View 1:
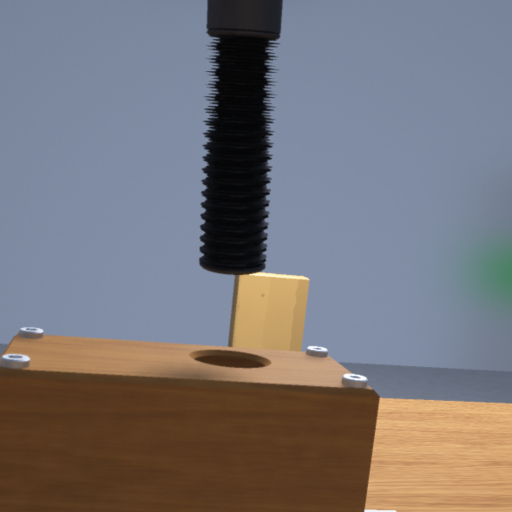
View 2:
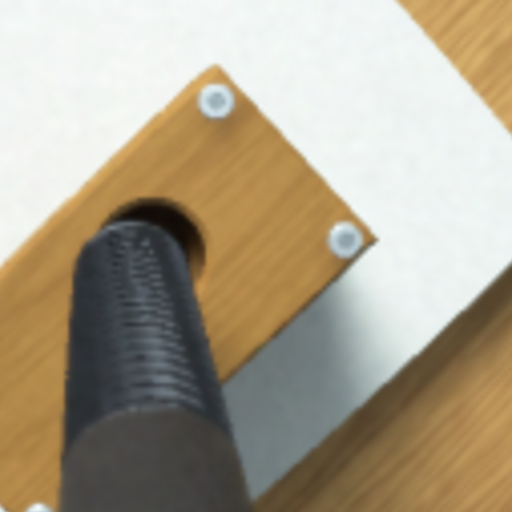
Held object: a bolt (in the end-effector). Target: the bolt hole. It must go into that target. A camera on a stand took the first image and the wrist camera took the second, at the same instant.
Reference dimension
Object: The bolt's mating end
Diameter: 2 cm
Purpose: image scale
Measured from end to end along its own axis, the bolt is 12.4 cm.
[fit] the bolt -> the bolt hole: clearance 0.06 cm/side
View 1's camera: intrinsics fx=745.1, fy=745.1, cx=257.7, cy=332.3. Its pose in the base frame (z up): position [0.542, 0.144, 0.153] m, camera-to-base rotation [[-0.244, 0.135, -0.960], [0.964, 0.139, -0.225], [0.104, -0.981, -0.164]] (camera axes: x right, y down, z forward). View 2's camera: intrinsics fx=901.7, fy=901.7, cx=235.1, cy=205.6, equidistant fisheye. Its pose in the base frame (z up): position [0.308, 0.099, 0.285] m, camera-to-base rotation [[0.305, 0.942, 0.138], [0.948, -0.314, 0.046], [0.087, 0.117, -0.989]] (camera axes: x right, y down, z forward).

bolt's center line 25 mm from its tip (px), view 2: [137, 336]
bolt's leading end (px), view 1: [232, 266]
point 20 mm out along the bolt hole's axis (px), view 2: [152, 276]
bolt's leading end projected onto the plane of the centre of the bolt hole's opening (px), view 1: [223, 355]
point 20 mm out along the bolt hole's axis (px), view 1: [237, 290]
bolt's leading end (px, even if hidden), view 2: [131, 274]

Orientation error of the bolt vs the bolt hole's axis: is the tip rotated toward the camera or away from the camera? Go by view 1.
away
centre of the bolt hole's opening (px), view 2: [153, 257]
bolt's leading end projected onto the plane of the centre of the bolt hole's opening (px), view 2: [135, 249]
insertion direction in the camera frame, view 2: [-0.09, -0.12, 0.99]
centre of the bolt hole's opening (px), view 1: [230, 358]

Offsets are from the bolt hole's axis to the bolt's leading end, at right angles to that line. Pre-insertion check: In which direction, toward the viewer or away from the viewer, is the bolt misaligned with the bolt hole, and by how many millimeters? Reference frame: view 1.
Away from the viewer, 3.3 mm
